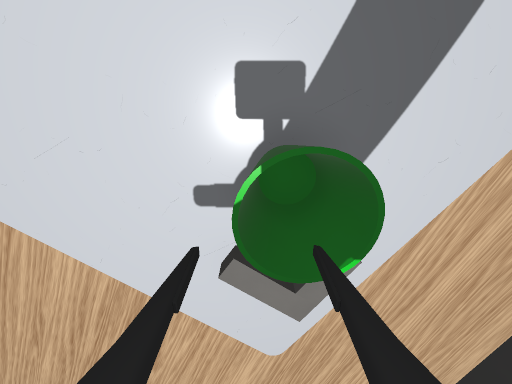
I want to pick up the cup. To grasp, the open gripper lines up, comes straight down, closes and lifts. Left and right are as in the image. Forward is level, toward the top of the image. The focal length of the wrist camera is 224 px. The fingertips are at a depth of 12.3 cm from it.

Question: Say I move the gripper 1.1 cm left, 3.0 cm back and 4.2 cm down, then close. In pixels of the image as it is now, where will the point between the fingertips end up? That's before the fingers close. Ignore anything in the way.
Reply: (241, 251)

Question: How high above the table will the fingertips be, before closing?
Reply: 5.9 cm

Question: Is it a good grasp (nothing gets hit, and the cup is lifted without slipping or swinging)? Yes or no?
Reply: No

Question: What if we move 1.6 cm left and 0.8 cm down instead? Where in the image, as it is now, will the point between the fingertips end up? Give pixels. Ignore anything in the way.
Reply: (228, 241)

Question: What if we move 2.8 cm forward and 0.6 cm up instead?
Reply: (256, 209)
